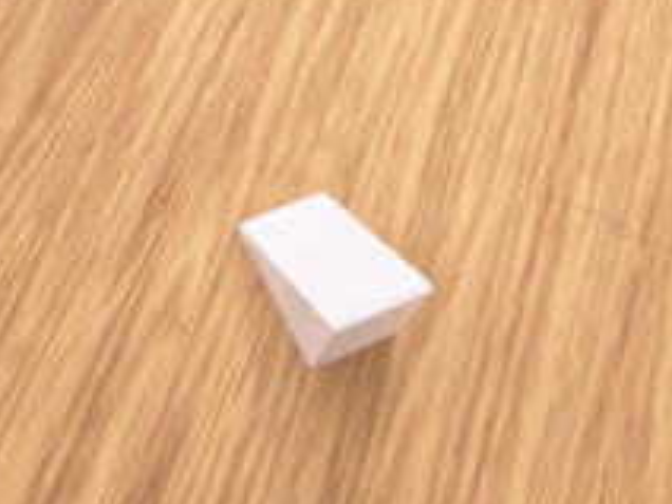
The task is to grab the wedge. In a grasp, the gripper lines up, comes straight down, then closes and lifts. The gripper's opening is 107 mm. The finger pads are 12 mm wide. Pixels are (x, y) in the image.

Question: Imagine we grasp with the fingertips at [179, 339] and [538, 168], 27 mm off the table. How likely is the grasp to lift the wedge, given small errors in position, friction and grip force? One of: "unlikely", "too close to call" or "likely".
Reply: too close to call
